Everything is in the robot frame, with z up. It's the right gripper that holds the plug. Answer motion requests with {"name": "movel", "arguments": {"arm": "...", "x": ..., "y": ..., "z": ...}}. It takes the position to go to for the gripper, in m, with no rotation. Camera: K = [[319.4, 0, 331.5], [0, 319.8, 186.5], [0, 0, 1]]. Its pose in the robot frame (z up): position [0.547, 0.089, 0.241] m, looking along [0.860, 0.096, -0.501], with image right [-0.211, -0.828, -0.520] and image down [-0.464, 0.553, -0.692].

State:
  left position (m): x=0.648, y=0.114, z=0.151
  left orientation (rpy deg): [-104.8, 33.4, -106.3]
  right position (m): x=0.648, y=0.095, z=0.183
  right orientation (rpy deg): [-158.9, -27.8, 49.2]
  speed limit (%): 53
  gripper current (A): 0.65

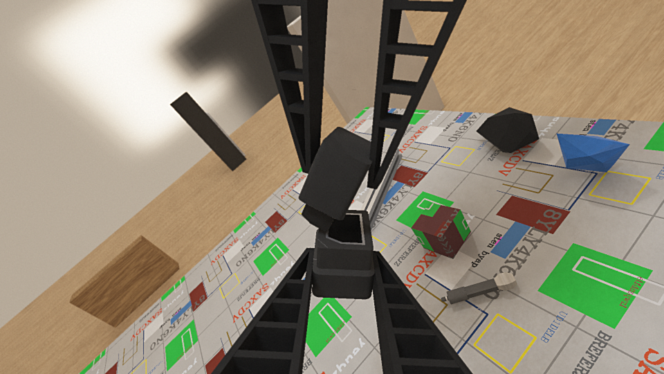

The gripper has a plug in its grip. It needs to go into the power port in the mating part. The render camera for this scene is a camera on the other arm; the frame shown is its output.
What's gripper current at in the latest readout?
0.65 A
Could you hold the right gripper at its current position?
{"name": "movel", "arguments": {"arm": "right", "x": 0.648, "y": 0.095, "z": 0.183}}
